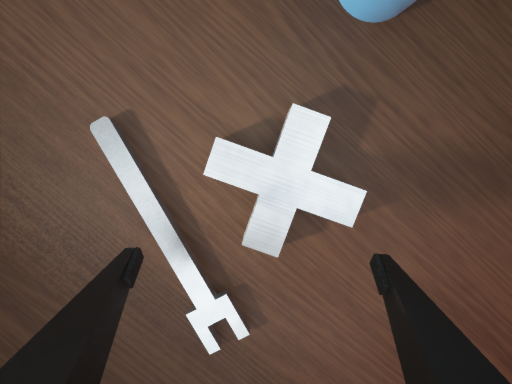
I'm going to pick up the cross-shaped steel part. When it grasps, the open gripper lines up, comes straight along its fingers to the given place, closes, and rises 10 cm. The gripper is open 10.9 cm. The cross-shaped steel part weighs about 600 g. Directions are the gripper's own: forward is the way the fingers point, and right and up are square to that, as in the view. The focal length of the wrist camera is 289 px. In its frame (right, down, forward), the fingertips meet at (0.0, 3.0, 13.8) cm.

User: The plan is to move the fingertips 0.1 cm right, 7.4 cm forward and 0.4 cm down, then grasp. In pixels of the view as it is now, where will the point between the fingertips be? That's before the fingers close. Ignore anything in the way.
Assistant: (259, 168)

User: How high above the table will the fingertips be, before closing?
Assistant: -0.5 cm

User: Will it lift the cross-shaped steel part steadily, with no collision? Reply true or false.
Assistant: false

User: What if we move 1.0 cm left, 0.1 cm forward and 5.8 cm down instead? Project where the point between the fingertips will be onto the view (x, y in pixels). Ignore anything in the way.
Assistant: (239, 310)
